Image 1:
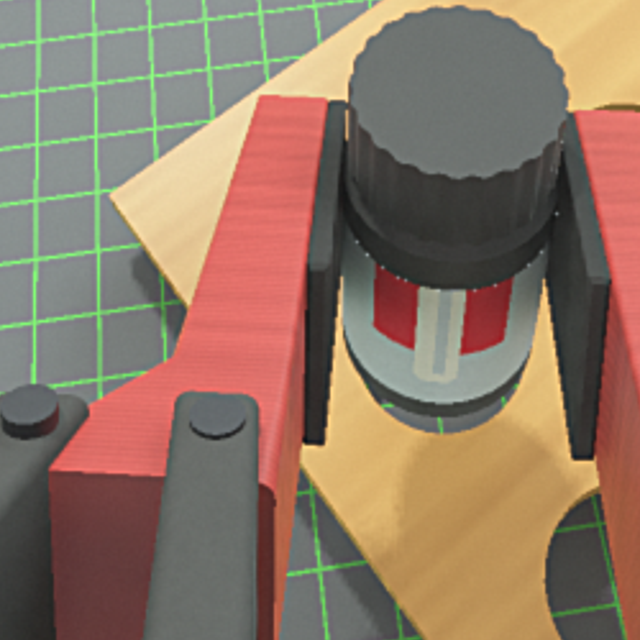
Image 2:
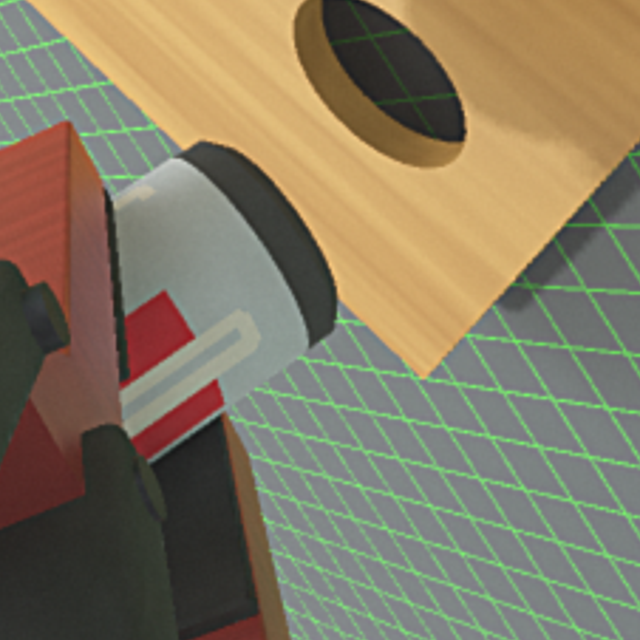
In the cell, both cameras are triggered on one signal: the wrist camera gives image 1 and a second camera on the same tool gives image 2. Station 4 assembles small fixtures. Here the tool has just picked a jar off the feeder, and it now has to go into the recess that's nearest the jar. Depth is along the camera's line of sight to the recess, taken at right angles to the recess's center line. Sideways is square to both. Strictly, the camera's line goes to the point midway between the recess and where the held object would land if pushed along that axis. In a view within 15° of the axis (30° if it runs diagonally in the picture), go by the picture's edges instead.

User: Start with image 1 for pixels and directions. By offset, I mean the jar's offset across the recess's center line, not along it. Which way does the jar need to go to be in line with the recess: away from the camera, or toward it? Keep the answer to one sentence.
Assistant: It needs to go away from the camera.
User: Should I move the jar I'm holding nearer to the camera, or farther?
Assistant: I should move it farther.
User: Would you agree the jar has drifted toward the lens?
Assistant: Yes
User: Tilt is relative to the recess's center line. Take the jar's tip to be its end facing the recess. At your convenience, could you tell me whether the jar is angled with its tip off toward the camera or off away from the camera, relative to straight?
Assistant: Toward
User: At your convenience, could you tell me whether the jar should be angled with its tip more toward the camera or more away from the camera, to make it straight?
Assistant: Away
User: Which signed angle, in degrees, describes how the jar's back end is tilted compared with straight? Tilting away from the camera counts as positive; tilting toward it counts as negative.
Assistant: +12°
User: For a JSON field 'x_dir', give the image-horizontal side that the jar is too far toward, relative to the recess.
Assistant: left
